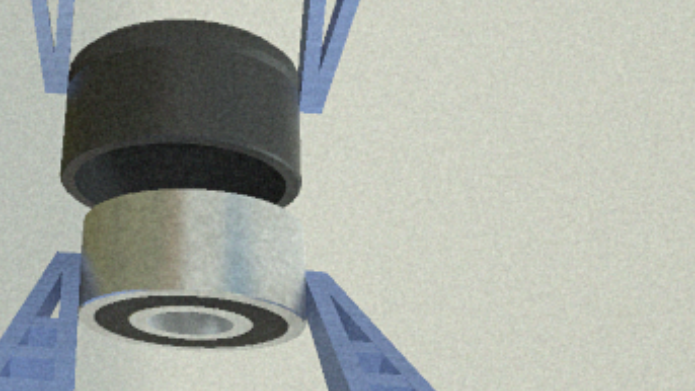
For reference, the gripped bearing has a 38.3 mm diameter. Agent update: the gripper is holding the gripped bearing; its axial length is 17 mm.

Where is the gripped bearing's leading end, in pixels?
[192, 230]
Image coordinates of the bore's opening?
[179, 186]
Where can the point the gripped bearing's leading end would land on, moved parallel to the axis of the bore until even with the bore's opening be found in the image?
[193, 174]
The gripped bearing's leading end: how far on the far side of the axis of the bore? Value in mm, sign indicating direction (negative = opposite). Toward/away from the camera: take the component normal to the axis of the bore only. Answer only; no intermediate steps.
-5.9
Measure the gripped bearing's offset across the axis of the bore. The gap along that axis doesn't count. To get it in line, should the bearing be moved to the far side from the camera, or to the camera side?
To the far side from the camera, 5.9 mm.
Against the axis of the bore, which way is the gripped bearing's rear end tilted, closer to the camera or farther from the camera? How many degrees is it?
0 degrees
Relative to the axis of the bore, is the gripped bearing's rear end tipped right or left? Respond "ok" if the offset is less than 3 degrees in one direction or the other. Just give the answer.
ok
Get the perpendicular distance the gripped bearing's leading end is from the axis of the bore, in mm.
6.4 mm
